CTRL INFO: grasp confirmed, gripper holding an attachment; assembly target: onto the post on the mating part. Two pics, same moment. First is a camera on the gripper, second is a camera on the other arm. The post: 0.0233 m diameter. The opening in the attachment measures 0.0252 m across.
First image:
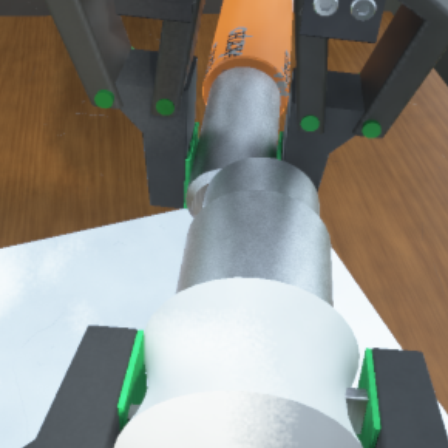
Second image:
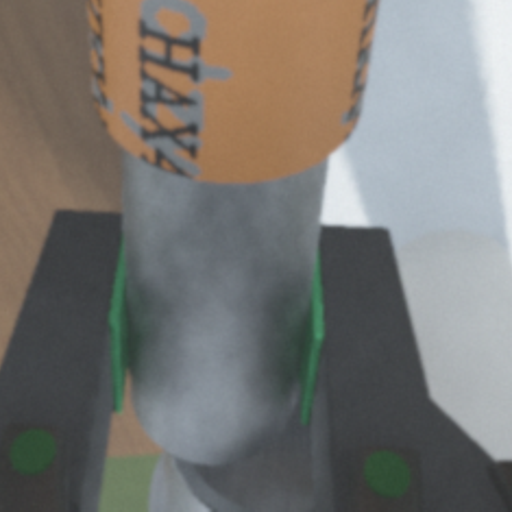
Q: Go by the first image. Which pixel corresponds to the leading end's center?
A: (261, 205)
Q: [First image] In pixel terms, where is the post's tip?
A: (228, 208)
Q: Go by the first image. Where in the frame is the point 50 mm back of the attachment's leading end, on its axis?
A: (249, 357)
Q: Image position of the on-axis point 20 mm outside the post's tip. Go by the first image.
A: (220, 264)
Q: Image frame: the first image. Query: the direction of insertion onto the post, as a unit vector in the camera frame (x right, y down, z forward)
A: [0.08, -0.62, 0.78]
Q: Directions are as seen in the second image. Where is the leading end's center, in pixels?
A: (272, 424)
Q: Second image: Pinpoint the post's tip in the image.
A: (212, 390)
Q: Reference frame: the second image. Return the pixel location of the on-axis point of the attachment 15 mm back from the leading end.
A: (266, 489)
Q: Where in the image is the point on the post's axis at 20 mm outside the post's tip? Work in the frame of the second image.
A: (209, 466)
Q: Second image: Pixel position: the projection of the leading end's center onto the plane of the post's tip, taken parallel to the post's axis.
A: (272, 419)
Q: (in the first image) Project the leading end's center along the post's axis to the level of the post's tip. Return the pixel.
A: (261, 201)
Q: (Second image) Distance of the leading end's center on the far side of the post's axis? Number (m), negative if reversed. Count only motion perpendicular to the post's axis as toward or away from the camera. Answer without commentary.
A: -0.0032
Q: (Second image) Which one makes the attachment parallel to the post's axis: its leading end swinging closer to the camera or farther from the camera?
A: closer
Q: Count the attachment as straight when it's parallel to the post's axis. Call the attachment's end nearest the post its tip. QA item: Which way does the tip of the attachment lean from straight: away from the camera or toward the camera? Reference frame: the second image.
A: The tip leans 5° away from the camera.
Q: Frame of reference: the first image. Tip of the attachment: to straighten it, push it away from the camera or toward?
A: Toward
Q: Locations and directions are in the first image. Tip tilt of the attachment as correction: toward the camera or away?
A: As correction, the tip should be tilted 5° toward the camera.
